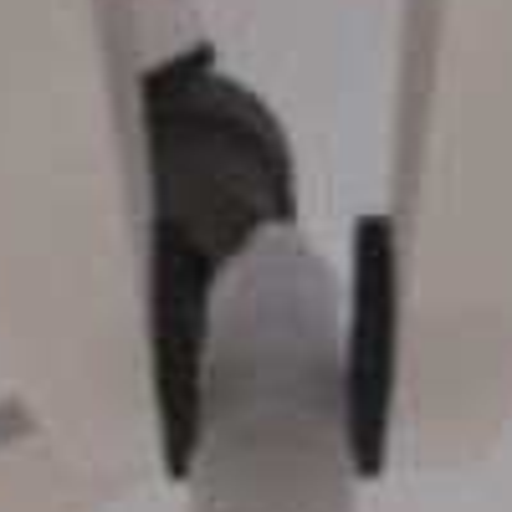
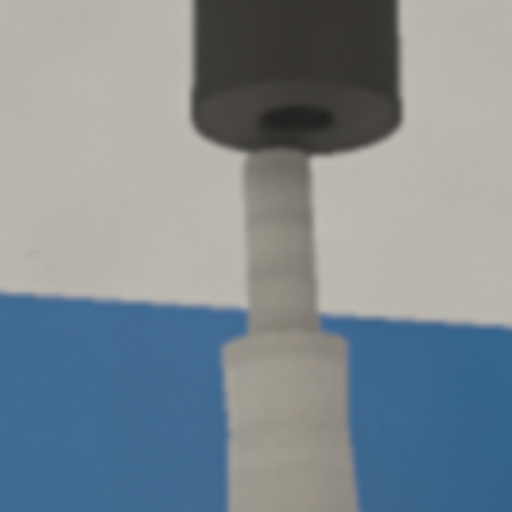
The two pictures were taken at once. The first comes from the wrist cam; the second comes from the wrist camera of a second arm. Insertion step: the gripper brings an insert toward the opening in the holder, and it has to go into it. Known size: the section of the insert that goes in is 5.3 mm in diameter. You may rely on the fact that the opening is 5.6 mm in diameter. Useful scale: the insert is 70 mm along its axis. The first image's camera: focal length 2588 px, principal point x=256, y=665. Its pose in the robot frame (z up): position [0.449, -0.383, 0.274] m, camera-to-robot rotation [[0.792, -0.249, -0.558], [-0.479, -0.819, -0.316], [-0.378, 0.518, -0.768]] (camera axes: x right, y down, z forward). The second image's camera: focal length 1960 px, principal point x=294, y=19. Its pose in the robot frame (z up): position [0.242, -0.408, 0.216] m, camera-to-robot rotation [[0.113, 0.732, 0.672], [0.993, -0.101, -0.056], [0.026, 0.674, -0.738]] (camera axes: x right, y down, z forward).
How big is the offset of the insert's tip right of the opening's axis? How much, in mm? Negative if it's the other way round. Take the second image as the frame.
-1.6
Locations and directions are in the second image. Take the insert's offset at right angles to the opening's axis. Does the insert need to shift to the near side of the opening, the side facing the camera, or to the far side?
near
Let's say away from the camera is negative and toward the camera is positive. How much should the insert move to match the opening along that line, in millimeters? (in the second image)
+7.7 mm
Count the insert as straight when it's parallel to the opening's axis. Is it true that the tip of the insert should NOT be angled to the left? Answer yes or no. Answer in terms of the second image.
yes
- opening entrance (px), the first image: x=173, y=276
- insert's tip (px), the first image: x=277, y=256
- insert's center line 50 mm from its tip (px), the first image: x=272, y=474
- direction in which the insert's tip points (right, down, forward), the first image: [0.01, -0.39, 0.92]
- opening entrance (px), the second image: x=296, y=121
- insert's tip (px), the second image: x=276, y=160
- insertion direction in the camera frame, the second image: [-0.01, -0.91, 0.41]
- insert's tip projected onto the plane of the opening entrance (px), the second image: x=276, y=157
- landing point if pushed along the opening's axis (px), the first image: x=277, y=255
